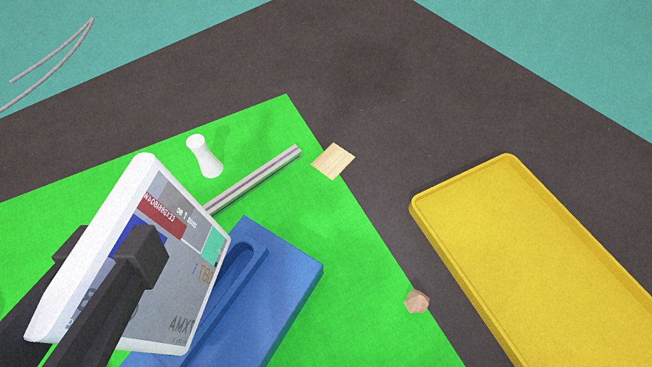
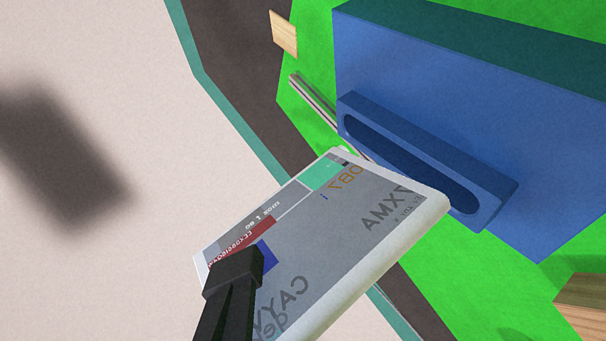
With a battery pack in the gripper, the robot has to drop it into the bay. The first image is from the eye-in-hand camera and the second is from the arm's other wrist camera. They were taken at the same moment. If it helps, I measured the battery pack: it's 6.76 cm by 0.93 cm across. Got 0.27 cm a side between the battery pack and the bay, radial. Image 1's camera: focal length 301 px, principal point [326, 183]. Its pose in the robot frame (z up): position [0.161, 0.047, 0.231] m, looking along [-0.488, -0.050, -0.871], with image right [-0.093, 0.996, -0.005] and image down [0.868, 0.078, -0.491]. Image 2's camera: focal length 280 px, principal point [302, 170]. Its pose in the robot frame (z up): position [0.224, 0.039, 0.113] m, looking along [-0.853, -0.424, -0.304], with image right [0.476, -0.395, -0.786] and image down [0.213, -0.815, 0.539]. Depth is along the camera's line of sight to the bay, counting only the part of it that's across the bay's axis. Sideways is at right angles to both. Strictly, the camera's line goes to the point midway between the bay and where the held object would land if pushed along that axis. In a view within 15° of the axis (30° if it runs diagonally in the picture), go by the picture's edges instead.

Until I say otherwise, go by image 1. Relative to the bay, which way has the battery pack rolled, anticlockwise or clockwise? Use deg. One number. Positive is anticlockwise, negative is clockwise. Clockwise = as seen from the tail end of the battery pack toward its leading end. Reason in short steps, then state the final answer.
Across its leading end, its midline runs from [178, 353] to [225, 236]
Matched to the bay, that would run from [161, 344] to [241, 242]
So it's rolled about 20° anticlockwise
Final answer: 20
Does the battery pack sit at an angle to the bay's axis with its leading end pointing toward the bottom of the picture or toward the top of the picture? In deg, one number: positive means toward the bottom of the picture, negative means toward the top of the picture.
1
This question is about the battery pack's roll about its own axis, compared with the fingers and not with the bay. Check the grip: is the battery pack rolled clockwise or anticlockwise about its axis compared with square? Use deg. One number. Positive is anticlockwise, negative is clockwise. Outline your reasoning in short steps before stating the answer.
Across its leading end, its midline runs from [178, 353] to [225, 236]
Square in the fingers, that would run from [191, 354] to [215, 235]
So it's rolled about 12° clockwise
Final answer: -12
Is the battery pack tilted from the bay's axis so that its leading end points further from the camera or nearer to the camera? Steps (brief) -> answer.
If it were straight, the battery pack would be seen about 23° from end-on
It's seen about 29° from end-on
Its tail end leans 29 - 23 = 6° further from the camera, so its leading end points nearer to the camera
Final answer: nearer
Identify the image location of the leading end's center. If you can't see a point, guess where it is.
[204, 289]
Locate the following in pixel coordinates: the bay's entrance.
[209, 293]
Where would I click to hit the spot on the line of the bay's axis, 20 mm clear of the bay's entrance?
[197, 286]
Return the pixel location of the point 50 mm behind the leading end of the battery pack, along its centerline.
[155, 262]
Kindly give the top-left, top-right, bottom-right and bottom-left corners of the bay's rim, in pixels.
[239, 238], [256, 249], [174, 358], [155, 342]
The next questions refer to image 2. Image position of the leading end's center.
[379, 171]
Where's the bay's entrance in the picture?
[398, 159]
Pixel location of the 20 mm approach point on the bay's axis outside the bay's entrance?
[366, 184]
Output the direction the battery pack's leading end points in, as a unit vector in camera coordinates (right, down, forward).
[0.77, -0.60, 0.23]
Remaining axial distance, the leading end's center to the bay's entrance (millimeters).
11.0 mm
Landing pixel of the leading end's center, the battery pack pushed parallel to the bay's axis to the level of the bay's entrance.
[397, 158]
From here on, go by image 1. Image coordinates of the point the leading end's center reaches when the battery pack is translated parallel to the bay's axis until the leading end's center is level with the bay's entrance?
[210, 292]
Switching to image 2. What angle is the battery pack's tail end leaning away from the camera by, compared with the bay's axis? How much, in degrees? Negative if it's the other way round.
5
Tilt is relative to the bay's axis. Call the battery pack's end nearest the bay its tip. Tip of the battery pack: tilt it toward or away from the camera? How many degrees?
Away, 5°
